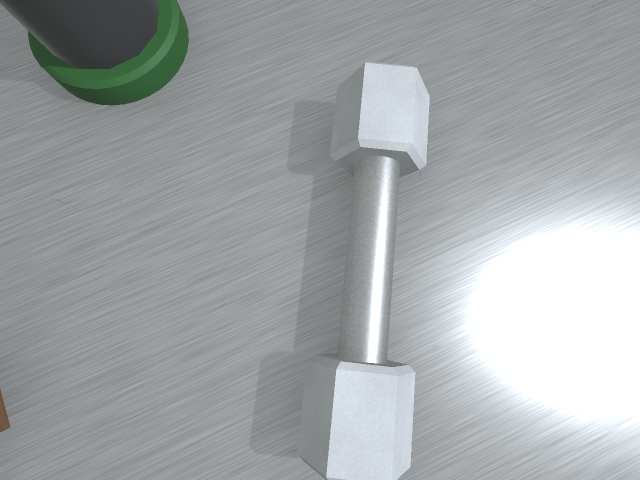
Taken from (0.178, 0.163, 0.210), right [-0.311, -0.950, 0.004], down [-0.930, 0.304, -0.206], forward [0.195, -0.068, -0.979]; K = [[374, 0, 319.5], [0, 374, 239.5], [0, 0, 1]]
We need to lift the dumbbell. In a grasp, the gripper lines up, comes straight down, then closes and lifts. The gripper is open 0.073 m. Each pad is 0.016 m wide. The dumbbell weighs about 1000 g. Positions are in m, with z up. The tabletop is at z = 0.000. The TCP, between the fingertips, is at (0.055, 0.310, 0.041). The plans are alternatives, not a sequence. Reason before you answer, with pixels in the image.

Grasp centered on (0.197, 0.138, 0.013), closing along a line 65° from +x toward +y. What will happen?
Open fingertips: (283, 260) and (420, 277)
Their height above the table: 0.013 m
Way in: clear.
The fingers overlap it by 0.021 m from their tips.
Width at the pads: 0.023 m
Once gripped, the pads press on it head-on.
Weight: about 1000 g
Center of mass: (369, 257), 0.006 m horizontally from the middle of where it's gripped
The pads can hold that.
Answer: It's held firmly, and lifts cleanly.

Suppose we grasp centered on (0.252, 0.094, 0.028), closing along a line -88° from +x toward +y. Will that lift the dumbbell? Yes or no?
Open fingertips: (334, 163) and (462, 119)
Their height above the table: 0.028 m
Way in: clear.
The fingers overlap it by 0.017 m from their tips.
They meet a corner or a slope.
That's too steep for friction to hold.
Answer: No

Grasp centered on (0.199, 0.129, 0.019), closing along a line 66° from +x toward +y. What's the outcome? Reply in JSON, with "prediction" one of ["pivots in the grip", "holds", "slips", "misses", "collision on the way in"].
Open fingertips: (298, 250) and (439, 266)
Their height above the table: 0.019 m
Way in: clear.
The fingers overlap it by 0.016 m from their tips.
Width at the pads: 0.023 m
Once gripped, the pads press on it head-on.
Weight: about 1000 g
Center of mass: (369, 257), 0.000 m horizontally from the middle of where it's gripped
The pads can hold that.
Answer: {"prediction": "holds"}

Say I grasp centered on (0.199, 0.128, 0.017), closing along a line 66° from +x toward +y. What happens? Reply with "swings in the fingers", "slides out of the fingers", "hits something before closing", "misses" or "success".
Open fingertips: (299, 251) and (438, 266)
Their height above the table: 0.017 m
Way in: clear.
The fingers overlap it by 0.018 m from their tips.
Width at the pads: 0.023 m
Once gripped, the pads press on it head-on.
Weight: about 1000 g
Center of mass: (369, 257), 0.000 m horizontally from the middle of where it's gripped
The pads can hold that.
Answer: success

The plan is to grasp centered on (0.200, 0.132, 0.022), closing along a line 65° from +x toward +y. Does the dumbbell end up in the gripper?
Open fingertips: (290, 247) and (432, 265)
Their height above the table: 0.022 m
Way in: clear.
The fingers overlap it by 0.013 m from their tips.
Width at the pads: 0.024 m
Once gripped, the pads press on it head-on.
Weight: about 1000 g
Center of mass: (369, 257), 0.000 m horizontally from the middle of where it's gripped
The pads can hold that.
Answer: Yes.
